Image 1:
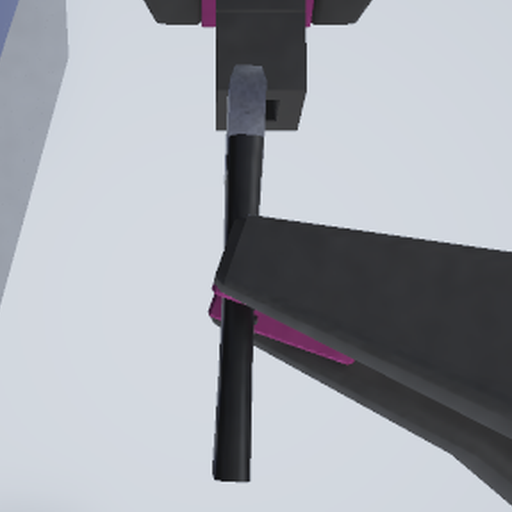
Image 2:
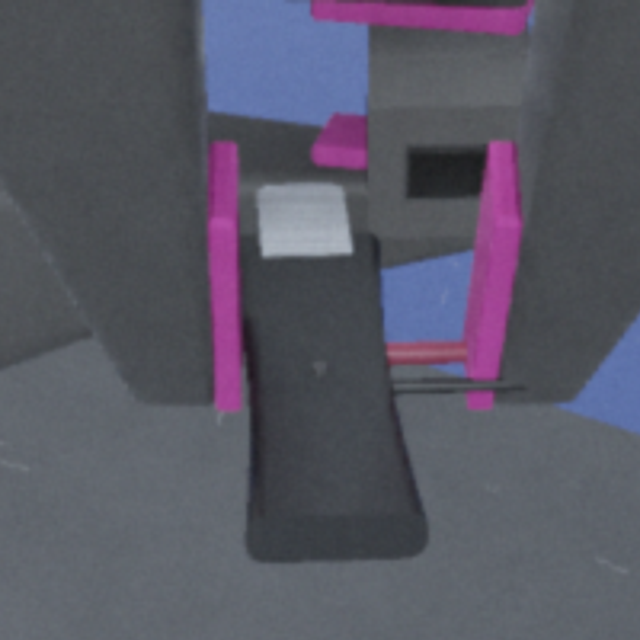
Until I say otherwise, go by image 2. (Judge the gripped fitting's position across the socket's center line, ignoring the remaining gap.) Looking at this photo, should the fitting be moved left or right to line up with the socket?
It should be moved right.
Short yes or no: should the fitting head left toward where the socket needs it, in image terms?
No
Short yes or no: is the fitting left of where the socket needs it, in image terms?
Yes
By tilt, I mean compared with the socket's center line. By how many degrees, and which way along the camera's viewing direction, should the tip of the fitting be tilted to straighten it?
2.6° away from the camera
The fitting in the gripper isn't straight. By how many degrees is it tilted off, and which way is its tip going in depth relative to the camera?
2.6°, tip toward the camera
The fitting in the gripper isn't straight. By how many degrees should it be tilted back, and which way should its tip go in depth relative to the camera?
2.6°, tip away from the camera
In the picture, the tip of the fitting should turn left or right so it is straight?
right
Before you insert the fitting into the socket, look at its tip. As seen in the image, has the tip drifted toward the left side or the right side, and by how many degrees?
The left side, 4.7 degrees
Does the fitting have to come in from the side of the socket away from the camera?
Yes
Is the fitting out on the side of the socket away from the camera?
Yes
